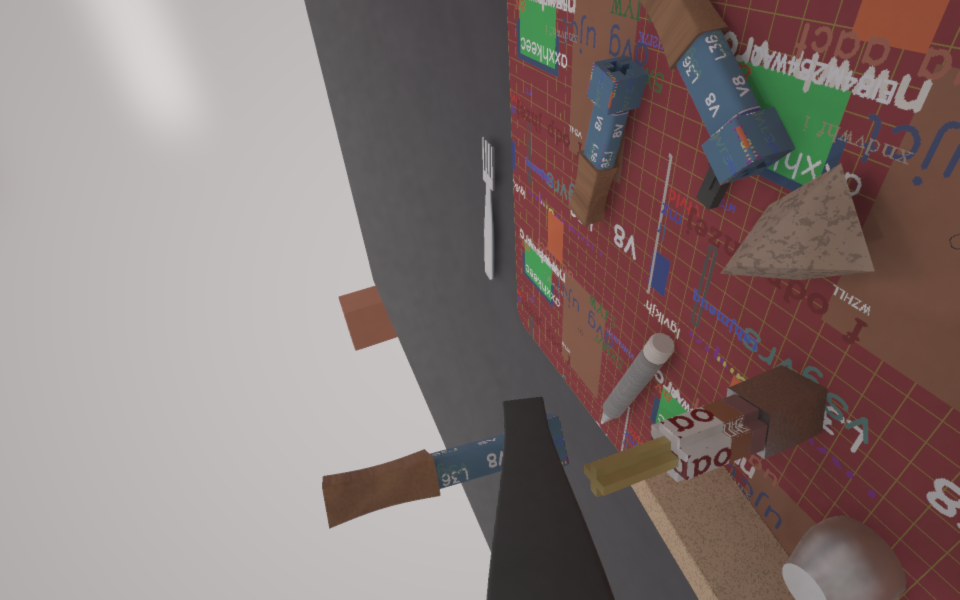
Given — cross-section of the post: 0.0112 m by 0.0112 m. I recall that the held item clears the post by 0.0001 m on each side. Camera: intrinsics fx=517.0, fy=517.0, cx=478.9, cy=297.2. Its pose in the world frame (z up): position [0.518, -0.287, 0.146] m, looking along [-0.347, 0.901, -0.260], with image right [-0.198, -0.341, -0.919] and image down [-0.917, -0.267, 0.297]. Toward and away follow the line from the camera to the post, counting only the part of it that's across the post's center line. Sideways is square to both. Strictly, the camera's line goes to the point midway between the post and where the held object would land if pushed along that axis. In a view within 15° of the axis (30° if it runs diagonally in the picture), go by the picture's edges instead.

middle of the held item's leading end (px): [554, 437]
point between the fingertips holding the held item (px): [528, 441]
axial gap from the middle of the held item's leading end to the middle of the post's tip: 0.6 mm
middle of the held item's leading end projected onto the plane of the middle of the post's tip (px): [555, 436]
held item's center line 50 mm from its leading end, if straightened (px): [419, 483]
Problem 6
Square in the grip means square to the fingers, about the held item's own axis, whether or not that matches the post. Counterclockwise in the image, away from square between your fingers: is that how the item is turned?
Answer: Yes
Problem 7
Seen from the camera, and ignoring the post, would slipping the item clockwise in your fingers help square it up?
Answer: Yes
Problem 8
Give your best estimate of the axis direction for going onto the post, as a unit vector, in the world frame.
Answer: [-0.08, 0.01, -1.00]
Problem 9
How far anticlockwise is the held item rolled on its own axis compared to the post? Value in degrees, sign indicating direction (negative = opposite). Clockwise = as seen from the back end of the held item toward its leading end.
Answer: 28
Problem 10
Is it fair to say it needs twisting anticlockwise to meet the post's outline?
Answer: No
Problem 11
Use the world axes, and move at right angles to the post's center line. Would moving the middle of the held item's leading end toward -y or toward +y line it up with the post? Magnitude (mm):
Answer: -y, 24.6 mm
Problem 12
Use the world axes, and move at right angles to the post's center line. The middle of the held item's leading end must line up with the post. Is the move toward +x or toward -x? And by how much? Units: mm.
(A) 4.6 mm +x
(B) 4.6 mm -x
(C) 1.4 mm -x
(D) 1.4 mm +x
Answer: C
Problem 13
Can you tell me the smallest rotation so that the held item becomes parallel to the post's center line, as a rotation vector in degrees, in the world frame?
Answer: [1, -3, 0]
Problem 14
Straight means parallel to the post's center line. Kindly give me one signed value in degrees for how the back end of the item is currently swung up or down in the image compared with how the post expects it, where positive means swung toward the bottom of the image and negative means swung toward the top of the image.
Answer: -3°
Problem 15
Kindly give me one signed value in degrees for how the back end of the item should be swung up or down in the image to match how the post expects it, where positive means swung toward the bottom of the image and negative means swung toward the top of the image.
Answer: +3°
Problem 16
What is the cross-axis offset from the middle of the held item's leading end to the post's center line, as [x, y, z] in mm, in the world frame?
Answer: [-1.4, -24.6, 0.0]
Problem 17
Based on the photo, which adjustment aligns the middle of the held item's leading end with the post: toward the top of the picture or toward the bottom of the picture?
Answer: down
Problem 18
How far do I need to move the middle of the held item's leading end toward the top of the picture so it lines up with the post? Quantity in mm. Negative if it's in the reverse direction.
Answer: -16.9
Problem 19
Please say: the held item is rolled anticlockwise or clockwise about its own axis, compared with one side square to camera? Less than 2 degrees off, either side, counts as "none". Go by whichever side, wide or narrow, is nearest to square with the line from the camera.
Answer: clockwise
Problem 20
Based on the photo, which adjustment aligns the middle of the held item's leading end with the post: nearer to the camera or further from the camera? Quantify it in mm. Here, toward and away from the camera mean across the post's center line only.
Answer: nearer, 17.9 mm
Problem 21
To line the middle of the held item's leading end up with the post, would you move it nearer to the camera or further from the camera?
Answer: nearer
